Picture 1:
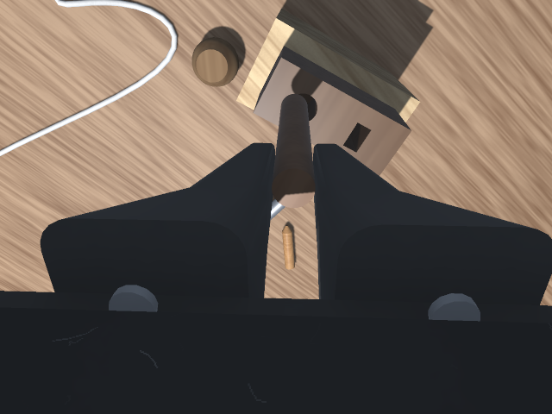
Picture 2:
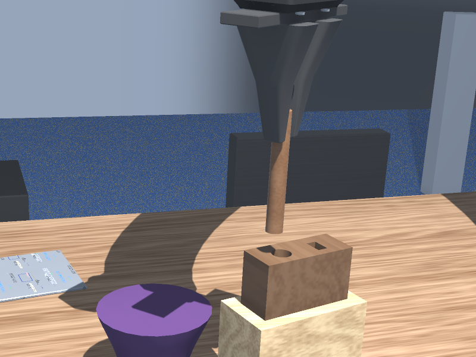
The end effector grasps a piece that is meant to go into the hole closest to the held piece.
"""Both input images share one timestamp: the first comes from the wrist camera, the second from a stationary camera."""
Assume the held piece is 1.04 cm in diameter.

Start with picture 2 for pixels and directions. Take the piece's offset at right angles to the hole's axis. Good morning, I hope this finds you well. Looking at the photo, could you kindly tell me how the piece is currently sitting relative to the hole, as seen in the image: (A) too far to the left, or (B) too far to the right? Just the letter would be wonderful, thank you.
A

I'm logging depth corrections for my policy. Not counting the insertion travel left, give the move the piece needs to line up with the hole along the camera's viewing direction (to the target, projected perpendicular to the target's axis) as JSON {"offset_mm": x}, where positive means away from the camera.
{"offset_mm": 1.5}

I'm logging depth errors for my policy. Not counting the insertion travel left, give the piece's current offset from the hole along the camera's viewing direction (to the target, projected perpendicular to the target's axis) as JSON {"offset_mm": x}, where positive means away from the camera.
{"offset_mm": -1.5}
